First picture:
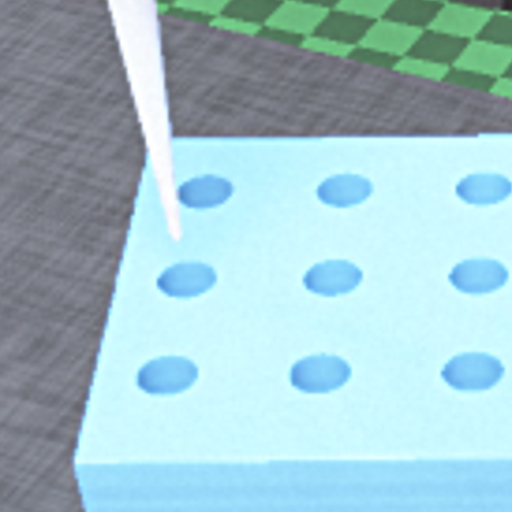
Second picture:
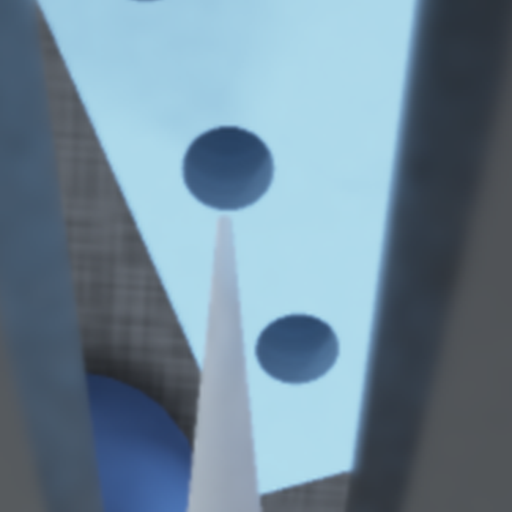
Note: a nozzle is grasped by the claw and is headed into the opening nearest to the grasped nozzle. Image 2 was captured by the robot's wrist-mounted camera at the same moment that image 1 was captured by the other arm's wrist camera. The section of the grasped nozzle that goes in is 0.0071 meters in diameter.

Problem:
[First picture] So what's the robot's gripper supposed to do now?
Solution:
It's lined up and straight, so guide it straight in.
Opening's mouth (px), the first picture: x=186, y=279
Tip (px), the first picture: x=176, y=235
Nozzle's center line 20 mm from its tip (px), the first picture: x=155, y=121
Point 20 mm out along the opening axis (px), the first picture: x=166, y=169
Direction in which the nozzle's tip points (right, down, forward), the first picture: [0.01, 0.71, 0.70]
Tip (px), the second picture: x=224, y=221
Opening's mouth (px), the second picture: x=228, y=169
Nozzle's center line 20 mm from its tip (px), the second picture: x=224, y=365
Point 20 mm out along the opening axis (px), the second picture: x=228, y=305
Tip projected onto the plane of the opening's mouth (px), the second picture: x=224, y=169
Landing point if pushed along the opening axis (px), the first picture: x=184, y=278
